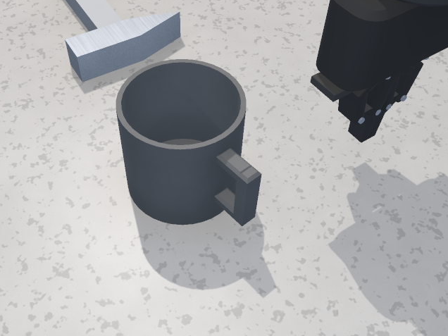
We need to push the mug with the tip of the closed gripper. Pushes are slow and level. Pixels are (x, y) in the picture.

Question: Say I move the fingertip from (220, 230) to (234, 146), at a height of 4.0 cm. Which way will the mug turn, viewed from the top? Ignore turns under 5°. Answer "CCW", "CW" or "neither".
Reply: CCW
